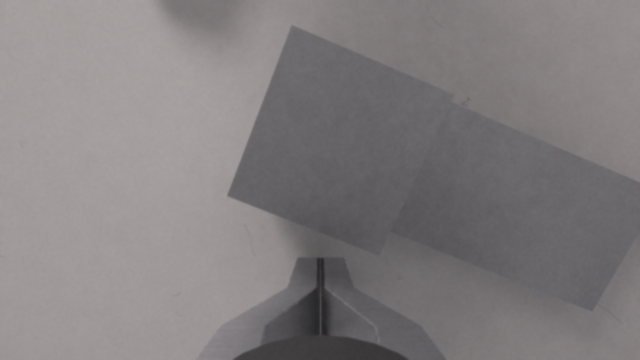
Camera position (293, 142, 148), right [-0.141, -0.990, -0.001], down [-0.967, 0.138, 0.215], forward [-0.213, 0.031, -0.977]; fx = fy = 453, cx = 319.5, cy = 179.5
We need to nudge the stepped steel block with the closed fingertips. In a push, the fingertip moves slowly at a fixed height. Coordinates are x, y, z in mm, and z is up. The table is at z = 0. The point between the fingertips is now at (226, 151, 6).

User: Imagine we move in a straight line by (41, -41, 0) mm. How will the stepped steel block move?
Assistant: It slides, and turns counterclockwise by about 25° (seen from above).

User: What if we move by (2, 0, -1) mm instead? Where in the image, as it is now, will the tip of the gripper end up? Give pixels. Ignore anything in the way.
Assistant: (319, 279)
